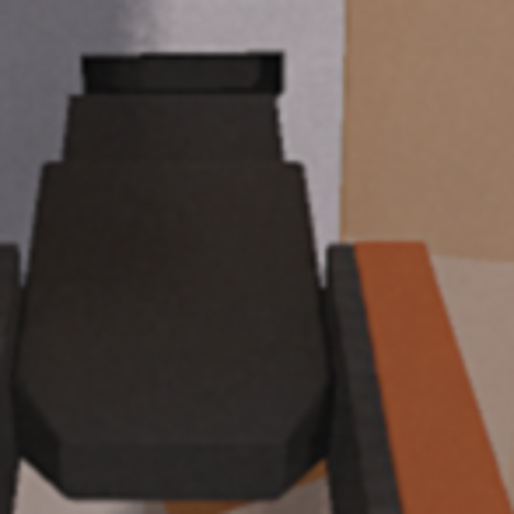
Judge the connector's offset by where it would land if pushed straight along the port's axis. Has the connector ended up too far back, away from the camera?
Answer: Yes
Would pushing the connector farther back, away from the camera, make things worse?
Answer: Yes
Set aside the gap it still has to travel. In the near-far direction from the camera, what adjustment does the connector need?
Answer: Move it nearer the camera.
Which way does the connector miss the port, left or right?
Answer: left
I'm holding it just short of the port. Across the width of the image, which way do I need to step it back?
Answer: To the right.
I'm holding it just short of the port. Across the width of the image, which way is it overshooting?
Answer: To the left.
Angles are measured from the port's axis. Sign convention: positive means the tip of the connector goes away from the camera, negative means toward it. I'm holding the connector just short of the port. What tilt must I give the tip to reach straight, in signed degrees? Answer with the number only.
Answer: 16
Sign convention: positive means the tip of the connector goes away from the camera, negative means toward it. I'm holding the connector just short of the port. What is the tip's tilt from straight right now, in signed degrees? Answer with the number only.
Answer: -16
